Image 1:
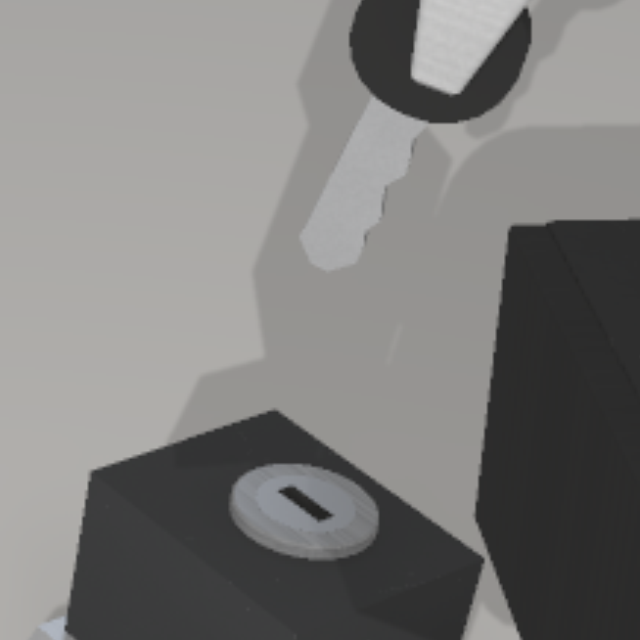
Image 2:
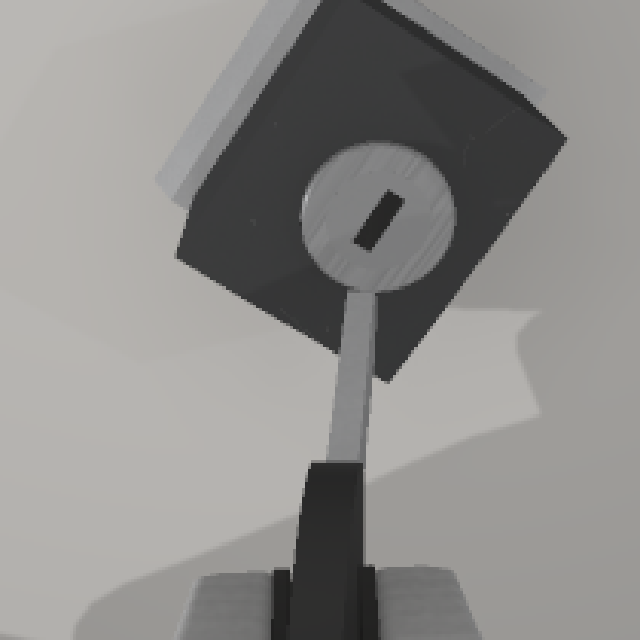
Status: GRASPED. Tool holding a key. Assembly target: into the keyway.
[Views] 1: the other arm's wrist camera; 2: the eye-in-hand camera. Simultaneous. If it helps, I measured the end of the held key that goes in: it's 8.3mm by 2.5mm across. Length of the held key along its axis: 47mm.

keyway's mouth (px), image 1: [305, 503]
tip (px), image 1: [321, 262]
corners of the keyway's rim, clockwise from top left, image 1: [276, 490], [292, 485], [334, 516], [319, 522]
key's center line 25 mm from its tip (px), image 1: [400, 113]
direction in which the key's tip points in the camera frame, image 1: [-0.27, 0.65, 0.71]
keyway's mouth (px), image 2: [378, 221]
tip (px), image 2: [363, 306]
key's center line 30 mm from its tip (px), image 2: [338, 537]
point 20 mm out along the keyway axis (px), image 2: [390, 274]
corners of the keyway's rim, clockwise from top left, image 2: [387, 188], [406, 200], [369, 252], [351, 241]
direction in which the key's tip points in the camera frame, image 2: [0.15, -0.46, 0.88]
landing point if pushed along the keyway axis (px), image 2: [346, 189]
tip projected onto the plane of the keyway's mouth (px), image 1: [267, 510]
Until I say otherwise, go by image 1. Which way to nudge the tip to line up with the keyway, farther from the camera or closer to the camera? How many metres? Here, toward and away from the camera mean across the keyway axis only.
farther, 0.004 m
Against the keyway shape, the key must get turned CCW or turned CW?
CW
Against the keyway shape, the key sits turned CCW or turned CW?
CCW
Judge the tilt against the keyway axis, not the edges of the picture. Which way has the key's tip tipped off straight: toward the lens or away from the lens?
Away from the lens, by 8°.
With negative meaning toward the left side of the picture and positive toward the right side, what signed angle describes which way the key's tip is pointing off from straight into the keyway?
-13°
